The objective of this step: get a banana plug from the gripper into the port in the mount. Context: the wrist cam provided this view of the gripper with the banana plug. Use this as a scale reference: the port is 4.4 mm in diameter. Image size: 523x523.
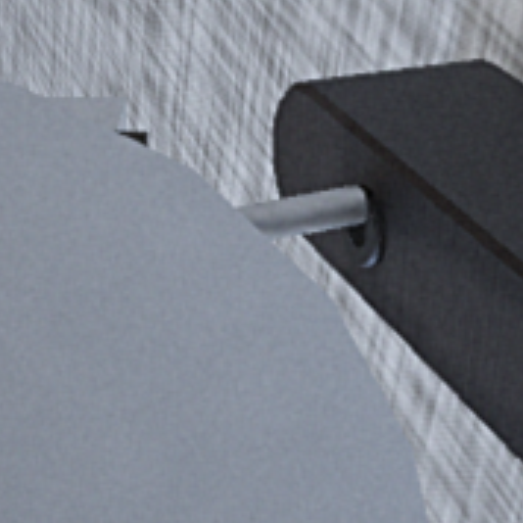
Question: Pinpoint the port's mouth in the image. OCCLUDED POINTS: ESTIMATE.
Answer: (357, 227)
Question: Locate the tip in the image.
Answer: (362, 203)
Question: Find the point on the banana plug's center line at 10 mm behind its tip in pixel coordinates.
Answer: (276, 219)
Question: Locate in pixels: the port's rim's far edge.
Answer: (348, 229)
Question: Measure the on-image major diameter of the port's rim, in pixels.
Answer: 41
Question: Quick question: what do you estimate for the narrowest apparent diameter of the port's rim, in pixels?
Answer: 18
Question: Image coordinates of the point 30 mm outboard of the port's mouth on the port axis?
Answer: (87, 273)
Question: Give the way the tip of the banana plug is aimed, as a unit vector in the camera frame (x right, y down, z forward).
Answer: [0.91, -0.17, 0.39]
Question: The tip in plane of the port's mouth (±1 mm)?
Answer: yes
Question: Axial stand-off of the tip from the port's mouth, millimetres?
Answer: 0 mm
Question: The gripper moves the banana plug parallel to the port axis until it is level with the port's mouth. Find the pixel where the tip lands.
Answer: (364, 203)
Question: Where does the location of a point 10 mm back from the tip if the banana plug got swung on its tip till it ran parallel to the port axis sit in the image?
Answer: (276, 217)
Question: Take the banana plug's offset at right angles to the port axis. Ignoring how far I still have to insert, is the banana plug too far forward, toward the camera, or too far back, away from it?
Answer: It's too far forward.
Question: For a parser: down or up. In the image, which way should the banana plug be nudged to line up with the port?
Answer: down
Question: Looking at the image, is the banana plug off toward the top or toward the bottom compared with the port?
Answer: It's off toward the top of the image.
